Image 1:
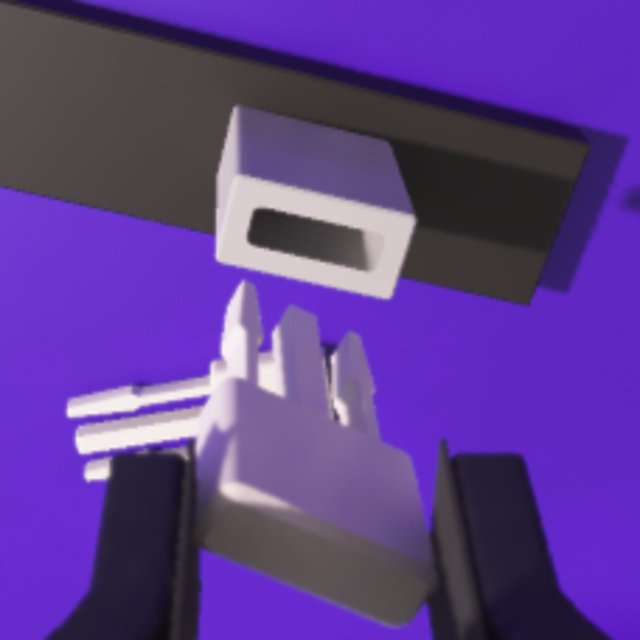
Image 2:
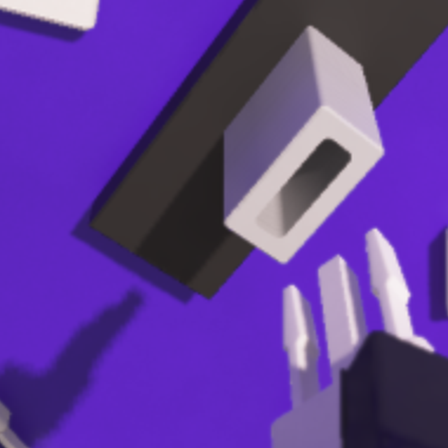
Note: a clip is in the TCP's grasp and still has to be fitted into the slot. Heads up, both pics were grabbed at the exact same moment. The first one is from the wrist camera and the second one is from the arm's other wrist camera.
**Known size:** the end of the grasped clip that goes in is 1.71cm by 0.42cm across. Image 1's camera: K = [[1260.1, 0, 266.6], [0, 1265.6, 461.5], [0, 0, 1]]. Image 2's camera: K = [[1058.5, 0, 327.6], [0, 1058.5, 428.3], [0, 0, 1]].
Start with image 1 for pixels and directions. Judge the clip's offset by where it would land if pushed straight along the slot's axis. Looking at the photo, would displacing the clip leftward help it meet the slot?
No
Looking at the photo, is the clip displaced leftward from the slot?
Yes
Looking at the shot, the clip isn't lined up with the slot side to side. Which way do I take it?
Right
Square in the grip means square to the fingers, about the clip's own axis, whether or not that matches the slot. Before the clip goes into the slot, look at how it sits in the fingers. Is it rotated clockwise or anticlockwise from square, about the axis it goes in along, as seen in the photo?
It's rotated clockwise from square.
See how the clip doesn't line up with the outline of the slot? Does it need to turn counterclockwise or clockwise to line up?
counterclockwise
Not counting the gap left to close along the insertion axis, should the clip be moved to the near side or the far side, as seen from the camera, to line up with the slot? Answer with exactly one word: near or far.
far
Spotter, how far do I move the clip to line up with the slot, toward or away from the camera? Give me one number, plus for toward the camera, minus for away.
-1.8 mm
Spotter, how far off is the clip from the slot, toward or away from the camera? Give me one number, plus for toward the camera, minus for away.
+1.8 mm
